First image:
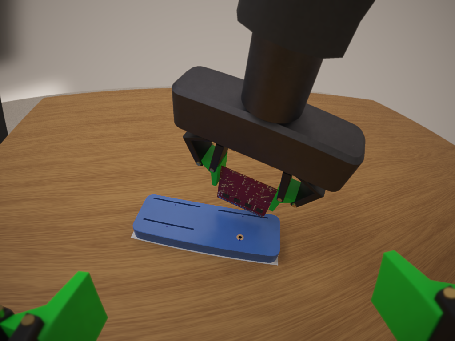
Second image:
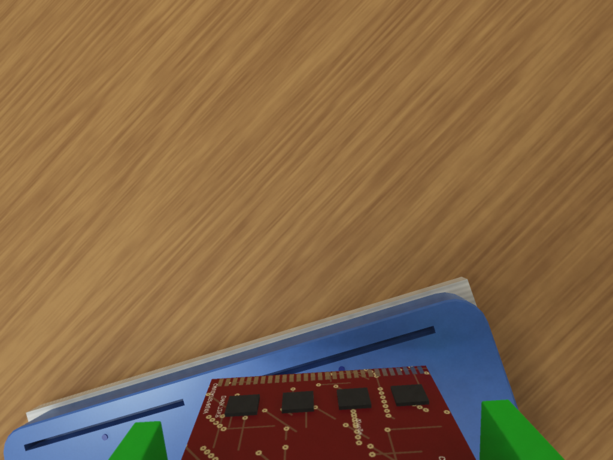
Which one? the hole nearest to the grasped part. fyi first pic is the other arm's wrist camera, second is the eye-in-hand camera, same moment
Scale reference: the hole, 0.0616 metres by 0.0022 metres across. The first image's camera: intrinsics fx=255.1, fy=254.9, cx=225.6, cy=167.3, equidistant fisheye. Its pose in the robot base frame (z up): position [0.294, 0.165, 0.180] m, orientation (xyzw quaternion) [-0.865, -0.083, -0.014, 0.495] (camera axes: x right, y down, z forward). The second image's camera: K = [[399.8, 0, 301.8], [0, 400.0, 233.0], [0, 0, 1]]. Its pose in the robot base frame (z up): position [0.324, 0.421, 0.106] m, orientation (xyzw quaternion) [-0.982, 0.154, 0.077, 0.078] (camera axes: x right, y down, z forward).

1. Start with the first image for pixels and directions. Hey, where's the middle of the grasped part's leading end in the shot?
[240, 207]

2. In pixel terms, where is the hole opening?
[243, 214]

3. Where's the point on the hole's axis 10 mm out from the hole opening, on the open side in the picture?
[244, 208]

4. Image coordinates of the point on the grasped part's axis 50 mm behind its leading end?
[247, 184]

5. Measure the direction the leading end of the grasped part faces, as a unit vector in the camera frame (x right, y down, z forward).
[-0.09, 0.58, 0.81]

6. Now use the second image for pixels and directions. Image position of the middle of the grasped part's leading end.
[318, 374]

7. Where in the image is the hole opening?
[337, 357]

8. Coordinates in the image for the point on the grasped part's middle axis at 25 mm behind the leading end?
[322, 438]

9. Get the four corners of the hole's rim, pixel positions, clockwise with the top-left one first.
[247, 379], [432, 326], [434, 333], [249, 386]

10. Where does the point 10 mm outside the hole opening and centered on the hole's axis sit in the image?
[336, 367]

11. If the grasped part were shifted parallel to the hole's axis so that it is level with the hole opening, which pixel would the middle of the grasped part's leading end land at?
[321, 361]

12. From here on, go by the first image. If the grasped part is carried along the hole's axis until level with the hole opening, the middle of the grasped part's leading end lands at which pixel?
[238, 213]

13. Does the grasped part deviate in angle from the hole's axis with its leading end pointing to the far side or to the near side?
Far side

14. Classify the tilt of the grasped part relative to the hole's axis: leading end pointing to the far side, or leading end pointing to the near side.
Far side

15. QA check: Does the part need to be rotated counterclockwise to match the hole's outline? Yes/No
Yes

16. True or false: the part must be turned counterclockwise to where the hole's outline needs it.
True

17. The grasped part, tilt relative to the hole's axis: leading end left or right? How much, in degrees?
Left, 3.4°

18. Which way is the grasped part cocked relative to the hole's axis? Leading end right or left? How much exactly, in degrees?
Left, 3.4°

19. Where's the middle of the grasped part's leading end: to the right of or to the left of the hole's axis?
Left

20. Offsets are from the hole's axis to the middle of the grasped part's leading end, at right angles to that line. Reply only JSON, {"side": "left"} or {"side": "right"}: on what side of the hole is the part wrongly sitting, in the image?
{"side": "left"}

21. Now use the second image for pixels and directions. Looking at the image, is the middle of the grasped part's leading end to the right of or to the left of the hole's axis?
Left

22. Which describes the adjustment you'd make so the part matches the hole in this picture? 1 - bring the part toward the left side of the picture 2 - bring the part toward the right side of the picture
2
